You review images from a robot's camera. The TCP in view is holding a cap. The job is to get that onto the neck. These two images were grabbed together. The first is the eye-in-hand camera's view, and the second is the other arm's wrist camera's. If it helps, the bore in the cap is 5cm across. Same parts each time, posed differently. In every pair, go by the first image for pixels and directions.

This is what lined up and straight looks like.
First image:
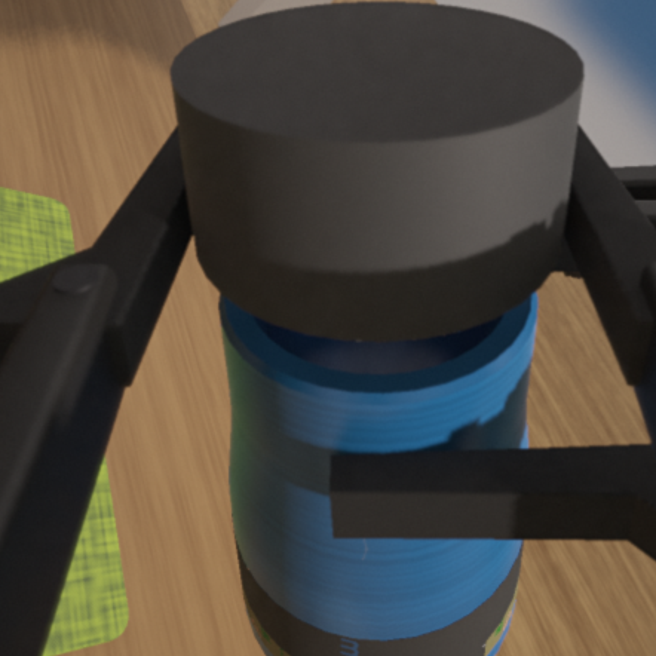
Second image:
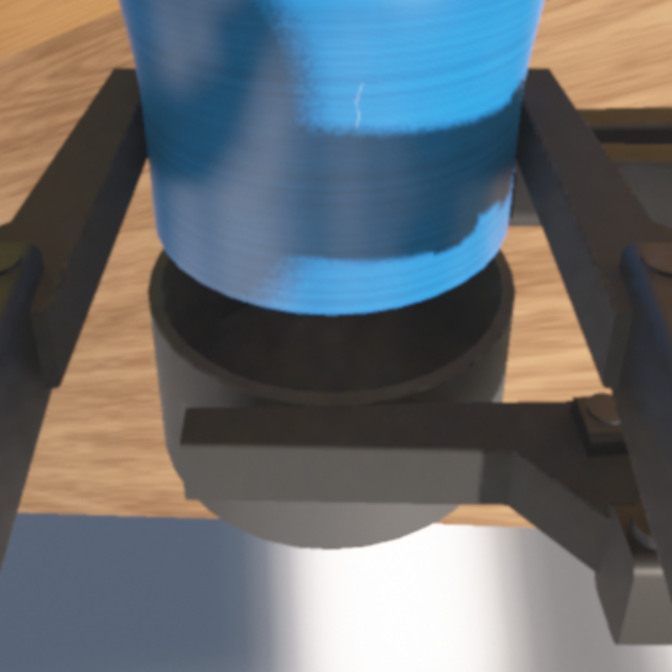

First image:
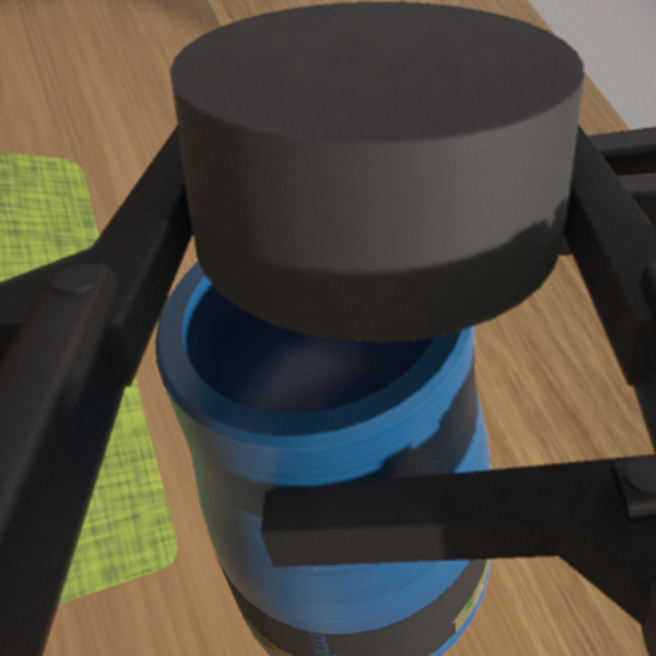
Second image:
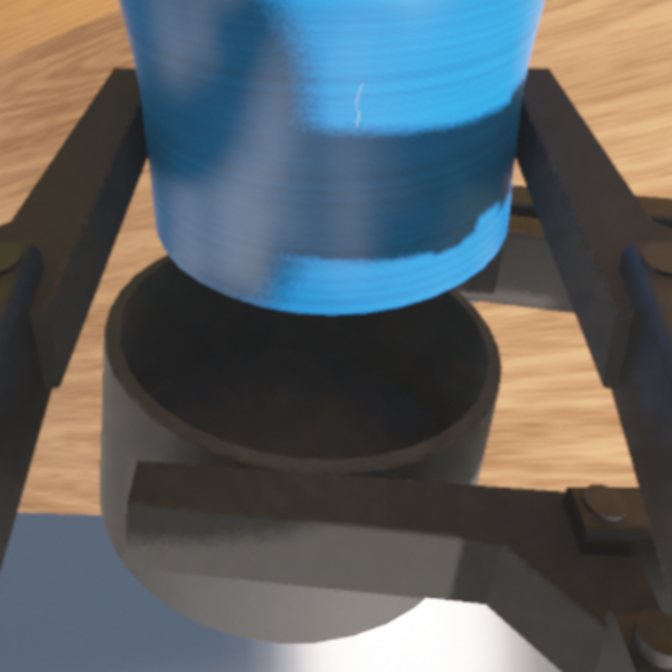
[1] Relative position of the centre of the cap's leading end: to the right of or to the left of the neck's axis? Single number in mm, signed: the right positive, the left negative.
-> 12
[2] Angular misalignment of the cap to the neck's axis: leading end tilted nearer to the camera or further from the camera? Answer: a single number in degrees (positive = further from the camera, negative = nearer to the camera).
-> -6.3
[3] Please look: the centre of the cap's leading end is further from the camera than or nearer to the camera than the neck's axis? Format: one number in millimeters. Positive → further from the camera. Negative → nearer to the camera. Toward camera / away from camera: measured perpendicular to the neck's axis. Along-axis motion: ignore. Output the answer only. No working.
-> 2
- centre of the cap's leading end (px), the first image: (377, 220)
